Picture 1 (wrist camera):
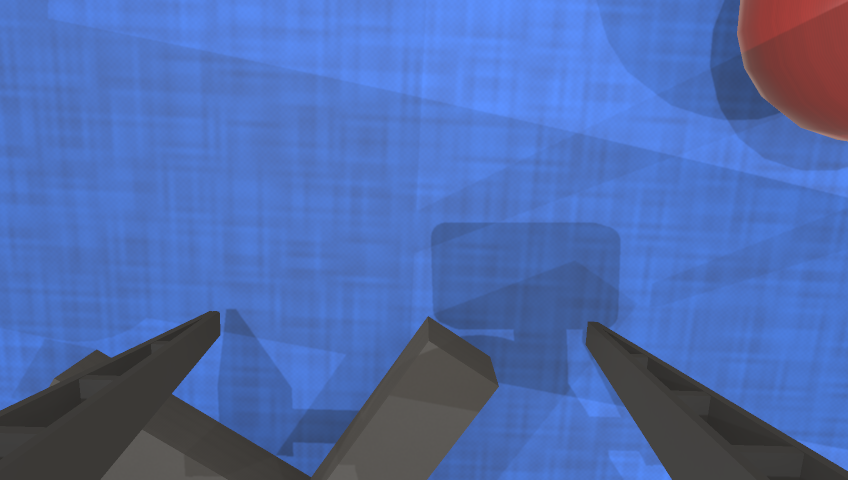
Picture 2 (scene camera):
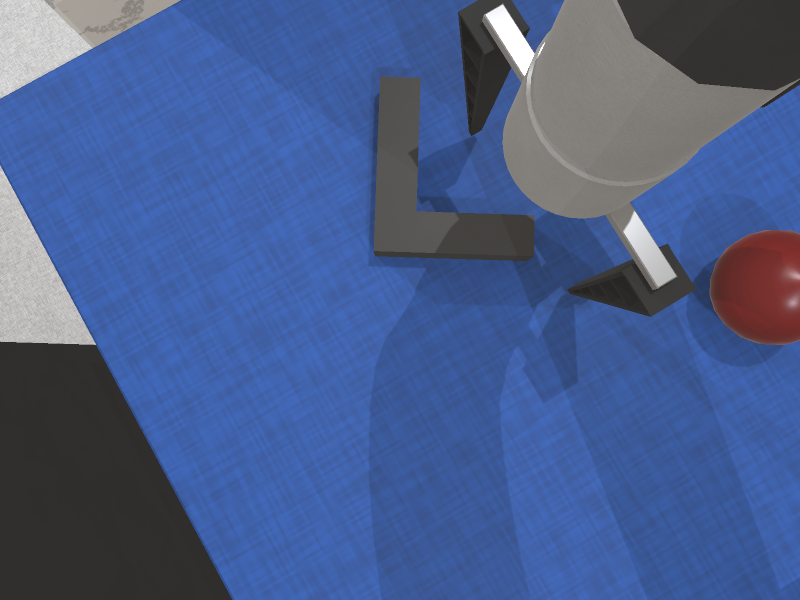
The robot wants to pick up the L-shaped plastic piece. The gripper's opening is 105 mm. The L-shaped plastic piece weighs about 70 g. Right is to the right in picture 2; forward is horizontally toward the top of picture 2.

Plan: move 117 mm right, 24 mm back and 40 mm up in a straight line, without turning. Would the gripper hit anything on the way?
Yes.
